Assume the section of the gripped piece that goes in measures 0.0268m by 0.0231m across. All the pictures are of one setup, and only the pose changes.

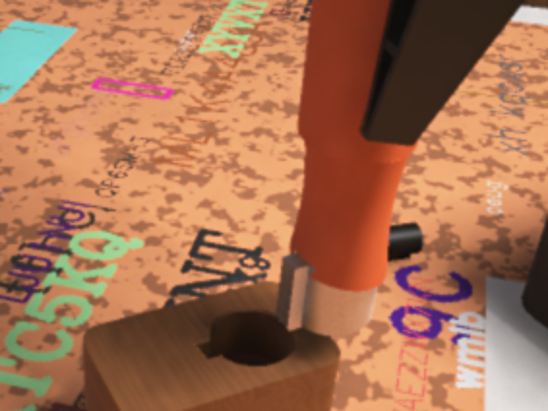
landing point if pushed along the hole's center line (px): (324, 339)
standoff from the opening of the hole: 11 mm

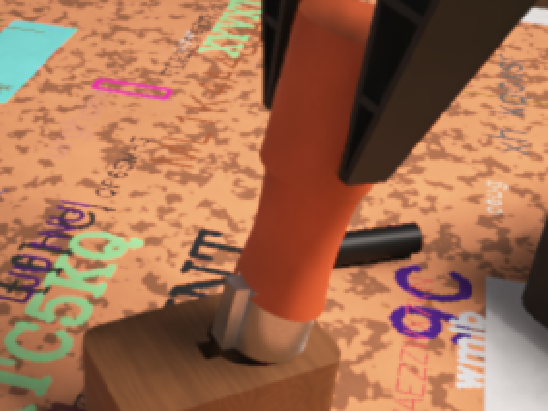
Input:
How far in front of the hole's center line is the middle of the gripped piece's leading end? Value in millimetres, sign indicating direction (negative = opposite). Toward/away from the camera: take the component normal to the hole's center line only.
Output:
1
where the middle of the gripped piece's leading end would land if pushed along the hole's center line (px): (263, 340)
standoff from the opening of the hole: 2 mm

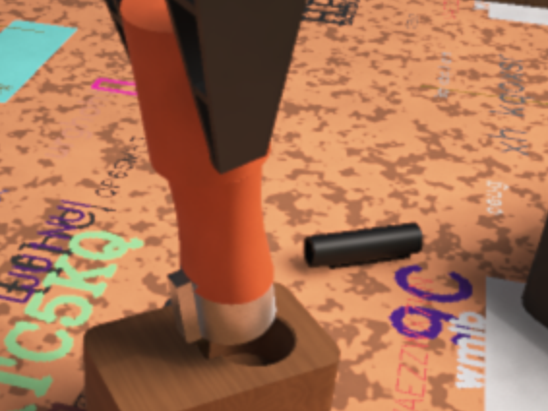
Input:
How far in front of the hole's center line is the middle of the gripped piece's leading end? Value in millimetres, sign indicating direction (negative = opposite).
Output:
4
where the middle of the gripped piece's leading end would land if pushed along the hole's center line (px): (230, 343)
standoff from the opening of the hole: 10 mm

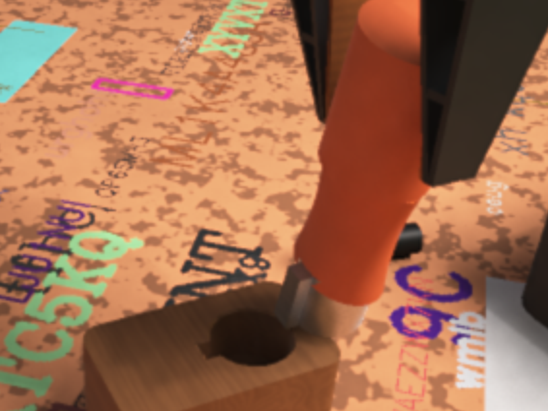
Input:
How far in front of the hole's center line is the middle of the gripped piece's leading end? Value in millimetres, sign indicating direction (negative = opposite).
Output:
-13
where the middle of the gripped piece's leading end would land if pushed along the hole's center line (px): (322, 315)
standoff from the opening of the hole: 3 mm

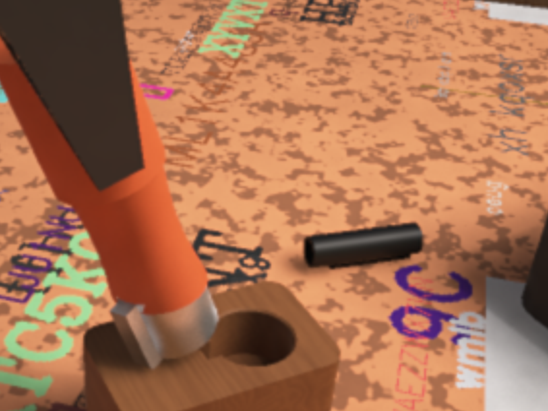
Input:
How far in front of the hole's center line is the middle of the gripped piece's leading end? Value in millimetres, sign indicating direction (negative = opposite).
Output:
4
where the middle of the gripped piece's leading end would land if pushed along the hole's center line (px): (177, 341)
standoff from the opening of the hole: 4 mm

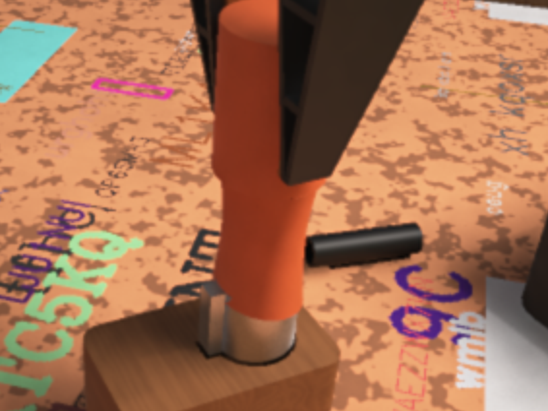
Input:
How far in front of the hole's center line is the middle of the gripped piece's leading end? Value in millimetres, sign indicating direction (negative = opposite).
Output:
0
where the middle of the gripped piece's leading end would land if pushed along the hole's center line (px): (252, 336)
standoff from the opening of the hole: 0 mm

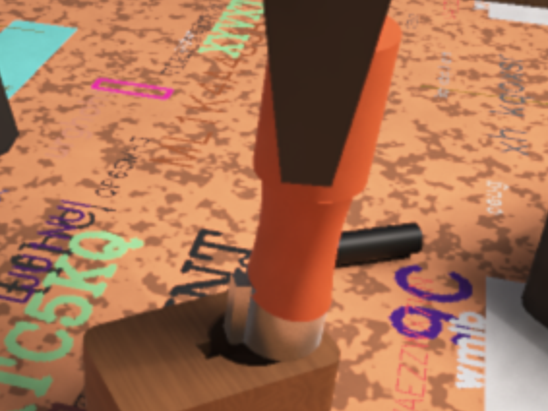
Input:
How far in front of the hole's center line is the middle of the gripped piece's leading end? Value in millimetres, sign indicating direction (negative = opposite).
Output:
-2
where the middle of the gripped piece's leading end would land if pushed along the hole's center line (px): (278, 335)
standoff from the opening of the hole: 1 mm

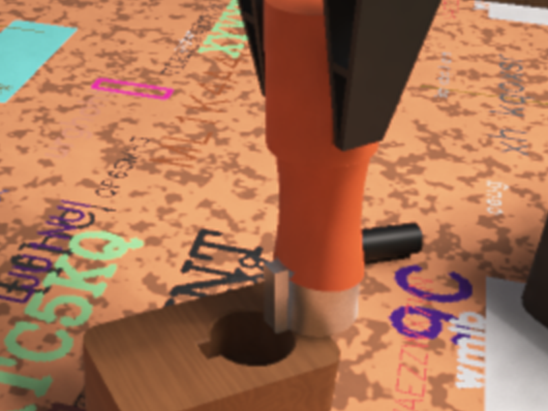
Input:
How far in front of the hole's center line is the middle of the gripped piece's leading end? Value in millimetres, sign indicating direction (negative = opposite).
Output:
-12
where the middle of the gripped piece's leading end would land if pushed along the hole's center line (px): (315, 317)
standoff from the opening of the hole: 2 mm
